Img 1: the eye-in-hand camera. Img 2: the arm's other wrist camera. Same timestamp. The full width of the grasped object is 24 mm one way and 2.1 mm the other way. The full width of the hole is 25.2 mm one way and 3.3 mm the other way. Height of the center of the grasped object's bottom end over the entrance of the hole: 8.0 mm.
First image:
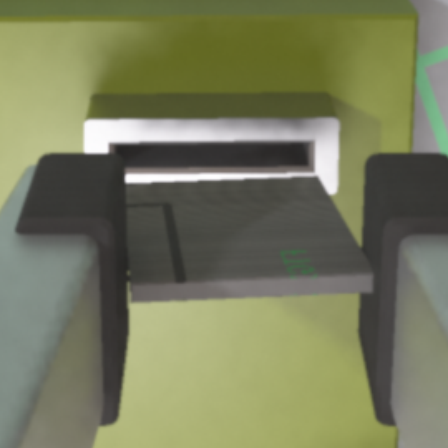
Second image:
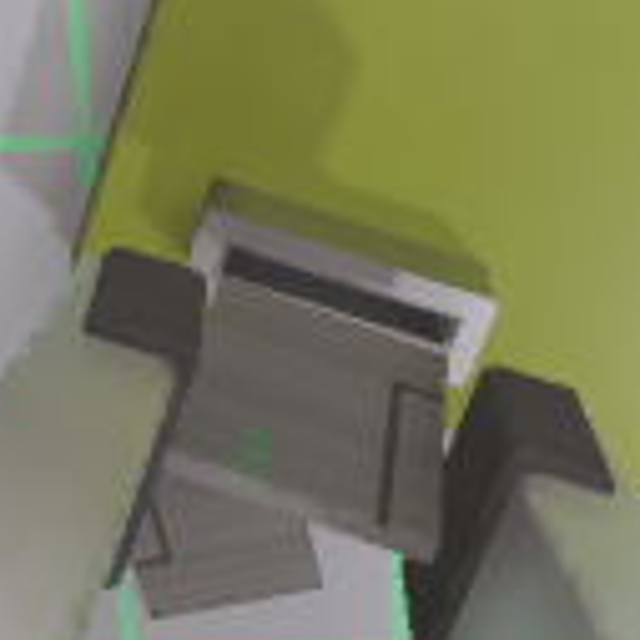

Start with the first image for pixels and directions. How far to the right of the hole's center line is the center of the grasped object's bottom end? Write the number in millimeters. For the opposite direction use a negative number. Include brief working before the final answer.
Leading end at (220, 186), hole at (211, 157)
Gap along the axis ≈ 8.0 mm
Pushed straight in, it lands at (218, 161)
Its miss has a component of 6.6 px to the right
Scale that way ≈ 7.8 px/mm
Offset = 6.6 / 7.8 = 0.8 mm
Answer: +0.8
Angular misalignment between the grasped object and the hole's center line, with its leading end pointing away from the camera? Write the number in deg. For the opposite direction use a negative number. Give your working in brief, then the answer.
If it were straight, the grasped object would be seen about 23° from end-on
It's seen about 19° from end-on
Its rear end leans 23 - 19 = 4° nearer to the camera, so its leading end points further from the camera
Answer: +4
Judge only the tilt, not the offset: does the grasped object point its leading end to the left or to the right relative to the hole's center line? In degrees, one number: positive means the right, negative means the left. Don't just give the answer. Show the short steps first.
Leading end at (220, 186)
30 mm back along its center line: (251, 280)
If it were straight, that would be at (229, 304)
The difference has a component of 24.0 px to the right
At about 10.1 px/mm, that's 24.0 / 10.1 = 2.4 mm
Its rear end leans asin(2.4 / 30) = 5° that way, so its leading end points to the left
Answer: -5
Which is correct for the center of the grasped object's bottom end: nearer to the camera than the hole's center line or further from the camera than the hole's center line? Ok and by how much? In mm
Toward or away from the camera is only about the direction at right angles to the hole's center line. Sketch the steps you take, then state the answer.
The first image: leading end at (220, 186), hole at (211, 157)
The second image: leading end at (331, 323), hole at (337, 299)
Let g be the gap along the axis, d the offset away from the first image's camera, and s the offset to the right in the first image
s ≈ 0.8 mm
In the first image it looks 3.6 mm out along the axis: 0.37 g + 0.93 d - 0.01 s = 3.6
In the second image it looks 2.4 mm out along the axis: 0.4 g - 0.88 d - 0.27 s = 2.4
Solving: g = 8.0 mm, d = 0.7 mm
Answer: further, 0.7 mm
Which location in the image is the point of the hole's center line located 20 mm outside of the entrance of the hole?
(215, 223)
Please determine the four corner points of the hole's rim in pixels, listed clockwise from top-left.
(113, 146), (310, 144), (309, 168), (113, 170)
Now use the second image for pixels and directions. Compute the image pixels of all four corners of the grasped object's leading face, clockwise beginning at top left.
(222, 274), (448, 355), (440, 372), (216, 291)
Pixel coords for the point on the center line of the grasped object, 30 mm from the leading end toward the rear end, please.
(298, 492)
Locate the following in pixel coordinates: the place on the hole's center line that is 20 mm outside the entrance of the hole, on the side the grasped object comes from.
(339, 385)
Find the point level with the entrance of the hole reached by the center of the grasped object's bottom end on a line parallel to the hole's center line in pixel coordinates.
(331, 291)
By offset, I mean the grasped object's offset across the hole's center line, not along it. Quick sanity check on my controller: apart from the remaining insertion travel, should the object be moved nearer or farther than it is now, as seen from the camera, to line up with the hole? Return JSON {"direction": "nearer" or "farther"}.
{"direction": "farther"}
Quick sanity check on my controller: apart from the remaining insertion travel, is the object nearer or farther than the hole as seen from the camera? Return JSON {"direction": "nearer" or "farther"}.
{"direction": "nearer"}
